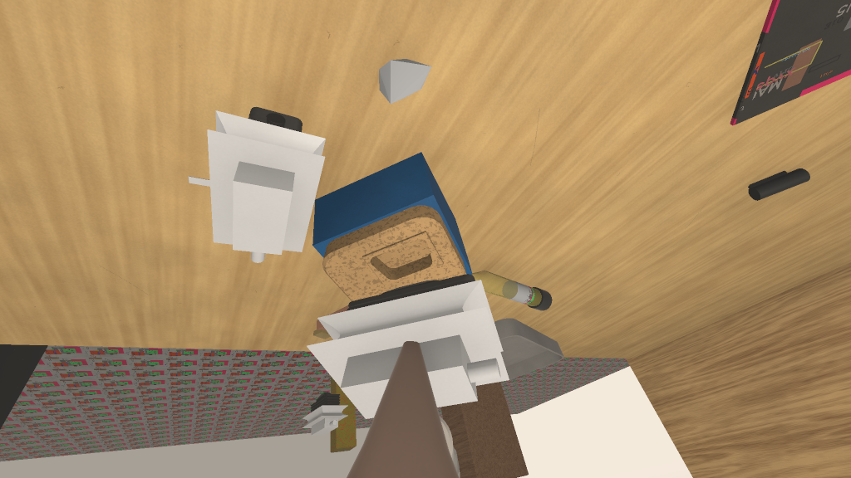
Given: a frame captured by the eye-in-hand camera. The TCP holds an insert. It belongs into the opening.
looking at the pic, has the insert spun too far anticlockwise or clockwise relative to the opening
clockwise

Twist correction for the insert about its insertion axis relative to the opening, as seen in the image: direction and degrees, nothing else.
counterclockwise 5°

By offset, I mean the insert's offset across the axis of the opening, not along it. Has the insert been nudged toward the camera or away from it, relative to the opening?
Toward it

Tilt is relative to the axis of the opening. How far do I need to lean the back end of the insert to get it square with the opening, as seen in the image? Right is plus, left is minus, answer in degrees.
6°

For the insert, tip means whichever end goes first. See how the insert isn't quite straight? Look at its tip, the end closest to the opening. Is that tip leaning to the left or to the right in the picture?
Right

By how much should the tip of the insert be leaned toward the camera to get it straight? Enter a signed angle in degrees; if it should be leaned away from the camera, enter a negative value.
5°

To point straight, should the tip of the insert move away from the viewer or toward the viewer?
toward
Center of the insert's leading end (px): (416, 291)
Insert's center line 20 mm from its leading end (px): (413, 328)
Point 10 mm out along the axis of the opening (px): (404, 276)
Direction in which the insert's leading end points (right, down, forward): [0.02, -0.55, 0.83]
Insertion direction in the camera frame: [-0.09, -0.62, 0.78]
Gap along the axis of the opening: 20.9 mm
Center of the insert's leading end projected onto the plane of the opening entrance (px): (413, 257)
